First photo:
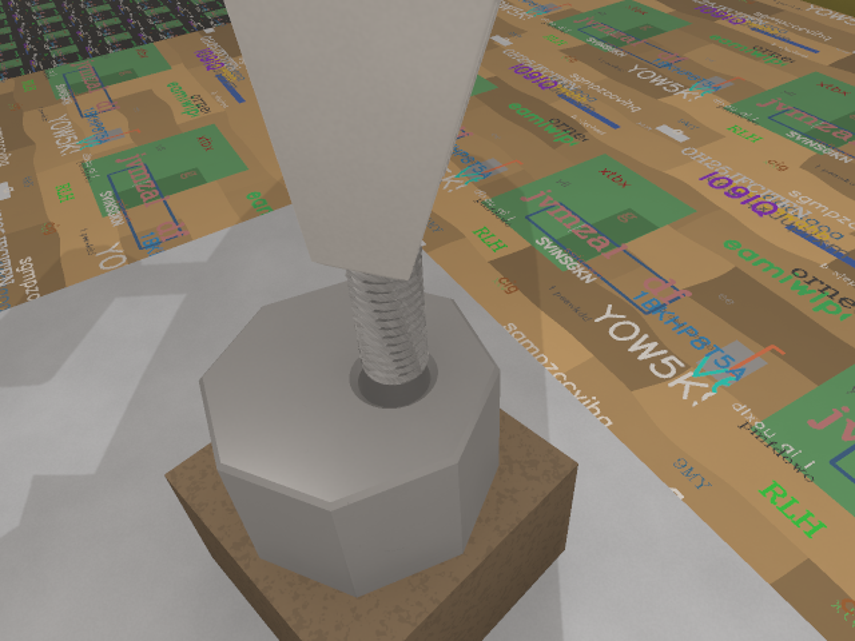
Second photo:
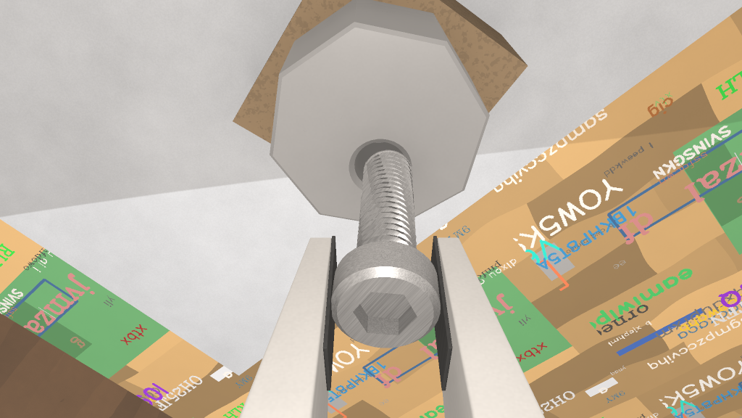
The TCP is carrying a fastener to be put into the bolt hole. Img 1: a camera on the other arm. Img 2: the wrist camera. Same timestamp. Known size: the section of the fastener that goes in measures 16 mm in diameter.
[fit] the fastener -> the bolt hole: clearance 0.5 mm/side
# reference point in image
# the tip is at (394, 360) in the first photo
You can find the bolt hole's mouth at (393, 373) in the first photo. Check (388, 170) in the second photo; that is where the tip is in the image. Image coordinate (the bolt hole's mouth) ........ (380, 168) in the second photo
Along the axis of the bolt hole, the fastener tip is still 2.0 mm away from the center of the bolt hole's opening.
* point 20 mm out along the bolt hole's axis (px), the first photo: (384, 310)
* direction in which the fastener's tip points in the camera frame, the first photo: [0.04, 0.69, 0.72]
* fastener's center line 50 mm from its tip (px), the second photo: (386, 269)
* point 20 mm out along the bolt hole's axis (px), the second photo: (381, 198)
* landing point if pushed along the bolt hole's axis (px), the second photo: (387, 167)
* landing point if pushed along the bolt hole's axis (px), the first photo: (395, 366)
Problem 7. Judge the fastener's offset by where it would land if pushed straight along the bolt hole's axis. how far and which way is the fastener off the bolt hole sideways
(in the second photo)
2.5 mm right
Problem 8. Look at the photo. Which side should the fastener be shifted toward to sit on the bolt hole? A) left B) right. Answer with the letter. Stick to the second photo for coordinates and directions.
A
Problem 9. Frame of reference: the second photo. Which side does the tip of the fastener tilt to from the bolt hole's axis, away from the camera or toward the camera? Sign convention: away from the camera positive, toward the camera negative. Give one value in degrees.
-1.7
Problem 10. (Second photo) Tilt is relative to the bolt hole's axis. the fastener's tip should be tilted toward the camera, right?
no
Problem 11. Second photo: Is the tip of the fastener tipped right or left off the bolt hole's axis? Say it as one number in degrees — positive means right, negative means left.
2.3
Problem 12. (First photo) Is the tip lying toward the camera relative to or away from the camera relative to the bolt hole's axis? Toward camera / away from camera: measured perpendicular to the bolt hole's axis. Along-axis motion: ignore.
away
